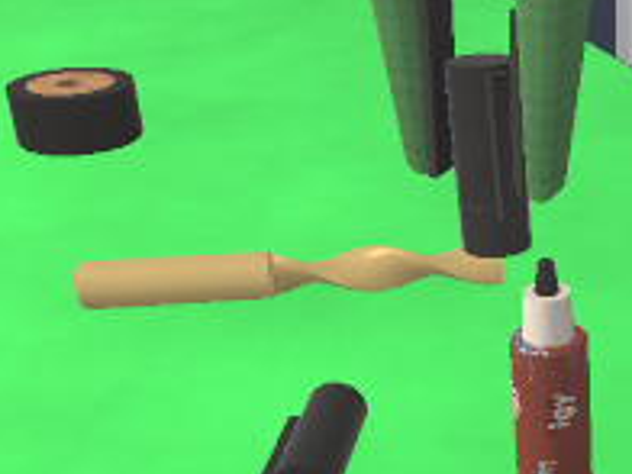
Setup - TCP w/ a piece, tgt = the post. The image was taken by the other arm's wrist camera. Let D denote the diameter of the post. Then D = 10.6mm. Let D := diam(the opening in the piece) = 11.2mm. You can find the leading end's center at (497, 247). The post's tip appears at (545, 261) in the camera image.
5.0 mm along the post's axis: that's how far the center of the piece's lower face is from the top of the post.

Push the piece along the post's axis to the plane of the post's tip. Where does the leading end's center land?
(499, 271)

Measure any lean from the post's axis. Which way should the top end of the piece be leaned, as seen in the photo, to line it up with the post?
Right

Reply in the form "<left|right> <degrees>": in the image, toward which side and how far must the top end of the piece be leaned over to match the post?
right 2

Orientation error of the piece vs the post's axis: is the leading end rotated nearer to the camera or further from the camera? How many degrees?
Nearer, 5 degrees

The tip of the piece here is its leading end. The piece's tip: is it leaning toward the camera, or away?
toward

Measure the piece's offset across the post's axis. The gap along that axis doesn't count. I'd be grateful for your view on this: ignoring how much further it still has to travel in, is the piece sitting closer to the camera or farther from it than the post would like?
closer

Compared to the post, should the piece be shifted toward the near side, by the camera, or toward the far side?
Toward the far side, 4.0 mm.

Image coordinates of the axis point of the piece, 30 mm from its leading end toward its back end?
(484, 94)

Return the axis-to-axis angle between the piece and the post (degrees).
6 degrees
